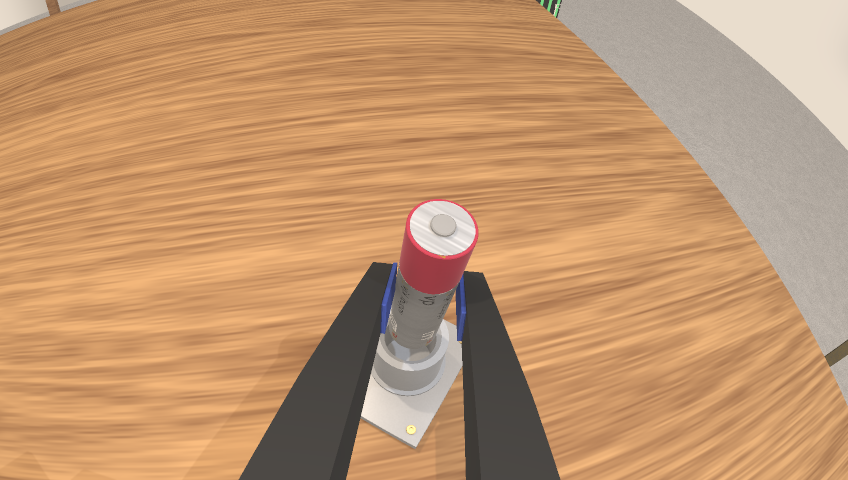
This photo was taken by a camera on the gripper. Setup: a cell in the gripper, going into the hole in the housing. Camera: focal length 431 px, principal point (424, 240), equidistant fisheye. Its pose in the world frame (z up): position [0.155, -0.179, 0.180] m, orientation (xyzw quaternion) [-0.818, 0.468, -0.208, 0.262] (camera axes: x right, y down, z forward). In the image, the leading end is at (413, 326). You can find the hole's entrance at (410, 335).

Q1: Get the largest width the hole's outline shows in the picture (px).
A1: 53 px
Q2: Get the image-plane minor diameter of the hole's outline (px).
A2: 46 px
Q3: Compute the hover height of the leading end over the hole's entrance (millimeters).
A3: 10 mm
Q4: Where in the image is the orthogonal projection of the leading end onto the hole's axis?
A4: (412, 324)
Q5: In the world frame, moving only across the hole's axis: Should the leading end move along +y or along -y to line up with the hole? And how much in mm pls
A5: +y, 1 mm
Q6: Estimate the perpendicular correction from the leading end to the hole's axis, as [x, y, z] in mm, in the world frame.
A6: [0.9, 0.6, 0.0]
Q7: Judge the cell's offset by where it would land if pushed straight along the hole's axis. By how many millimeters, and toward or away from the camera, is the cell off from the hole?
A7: 1 mm toward the camera.
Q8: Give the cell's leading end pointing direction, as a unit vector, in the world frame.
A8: [0.06, 0.08, -1.00]
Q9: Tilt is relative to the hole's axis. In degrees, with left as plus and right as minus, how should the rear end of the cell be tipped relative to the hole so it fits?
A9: +3°
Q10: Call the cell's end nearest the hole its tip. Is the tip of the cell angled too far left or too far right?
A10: Too far left
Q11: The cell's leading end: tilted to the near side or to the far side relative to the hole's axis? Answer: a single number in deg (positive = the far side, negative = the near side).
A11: 5
